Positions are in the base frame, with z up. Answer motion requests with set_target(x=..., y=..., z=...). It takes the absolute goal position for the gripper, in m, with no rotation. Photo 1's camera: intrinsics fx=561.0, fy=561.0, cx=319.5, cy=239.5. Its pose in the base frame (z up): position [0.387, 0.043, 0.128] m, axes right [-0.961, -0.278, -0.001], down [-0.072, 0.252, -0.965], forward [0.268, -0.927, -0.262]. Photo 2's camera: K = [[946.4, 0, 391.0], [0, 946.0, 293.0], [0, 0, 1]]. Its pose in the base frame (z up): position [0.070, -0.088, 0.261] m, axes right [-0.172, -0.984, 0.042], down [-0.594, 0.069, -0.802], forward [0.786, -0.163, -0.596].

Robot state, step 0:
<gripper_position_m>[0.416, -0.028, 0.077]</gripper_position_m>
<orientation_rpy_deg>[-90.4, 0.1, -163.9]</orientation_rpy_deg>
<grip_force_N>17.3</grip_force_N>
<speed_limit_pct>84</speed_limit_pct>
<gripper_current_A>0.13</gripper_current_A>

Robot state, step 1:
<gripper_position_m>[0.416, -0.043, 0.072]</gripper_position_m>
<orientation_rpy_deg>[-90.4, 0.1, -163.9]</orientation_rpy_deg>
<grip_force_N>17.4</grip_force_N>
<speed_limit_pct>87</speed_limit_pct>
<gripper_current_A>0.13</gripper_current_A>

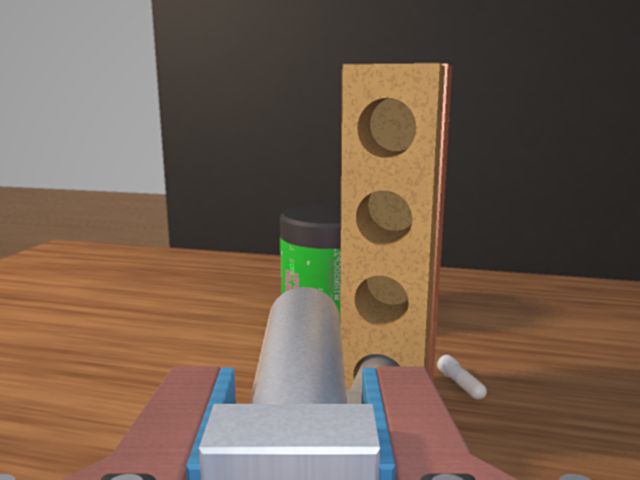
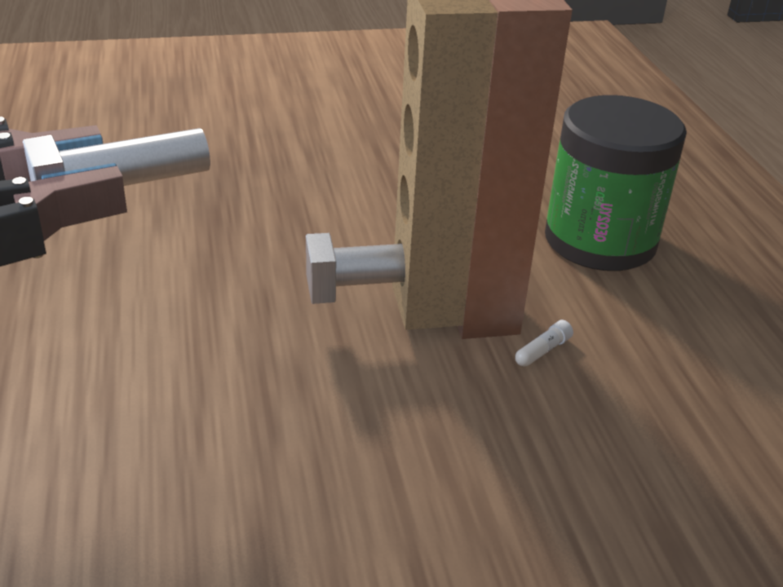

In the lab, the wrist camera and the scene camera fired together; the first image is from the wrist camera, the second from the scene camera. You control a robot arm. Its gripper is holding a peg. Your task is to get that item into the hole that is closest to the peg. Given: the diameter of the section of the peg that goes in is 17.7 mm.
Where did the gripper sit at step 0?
[0.416, -0.028, 0.077]

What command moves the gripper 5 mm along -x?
set_target(x=0.411, y=-0.043, z=0.072)
